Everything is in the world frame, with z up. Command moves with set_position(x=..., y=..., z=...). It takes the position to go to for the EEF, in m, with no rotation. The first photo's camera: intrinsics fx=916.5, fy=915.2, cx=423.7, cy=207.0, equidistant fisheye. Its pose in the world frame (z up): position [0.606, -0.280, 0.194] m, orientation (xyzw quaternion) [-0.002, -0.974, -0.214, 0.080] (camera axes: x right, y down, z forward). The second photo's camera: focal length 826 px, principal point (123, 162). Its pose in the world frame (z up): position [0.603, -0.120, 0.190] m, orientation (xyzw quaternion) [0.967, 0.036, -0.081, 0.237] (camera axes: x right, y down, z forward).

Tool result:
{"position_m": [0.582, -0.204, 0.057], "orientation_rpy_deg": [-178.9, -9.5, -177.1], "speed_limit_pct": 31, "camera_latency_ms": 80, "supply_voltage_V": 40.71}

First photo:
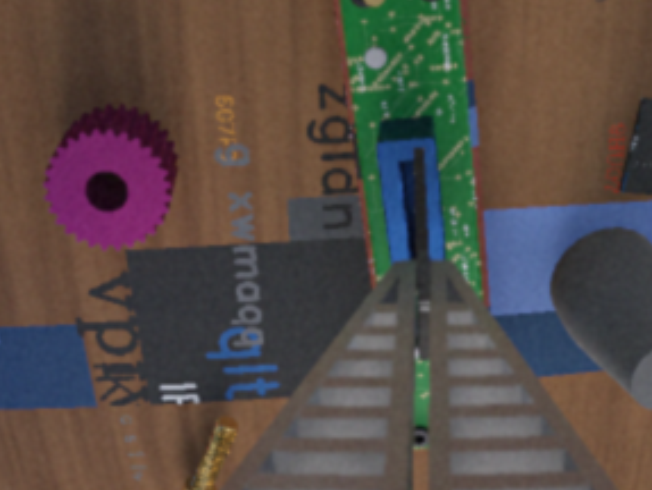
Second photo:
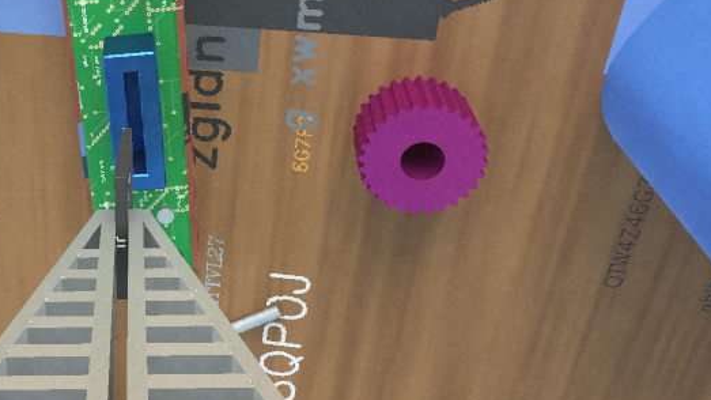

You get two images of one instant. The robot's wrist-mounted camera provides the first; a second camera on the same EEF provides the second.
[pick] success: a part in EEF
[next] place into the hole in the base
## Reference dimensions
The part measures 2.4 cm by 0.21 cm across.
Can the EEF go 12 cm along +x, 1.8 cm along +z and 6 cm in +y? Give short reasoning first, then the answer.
Now at [0.582, -0.204, 0.057]
Move by [0.120, 0.060, 0.018]
x: 0.582 + 0.120 = 0.702
y: -0.204 + 0.060 = -0.144
z: 0.057 + 0.018 = 0.075
Final answer: set_position(x=0.702, y=-0.144, z=0.075)
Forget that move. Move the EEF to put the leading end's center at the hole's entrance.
set_position(x=0.582, y=-0.196, z=0.046)
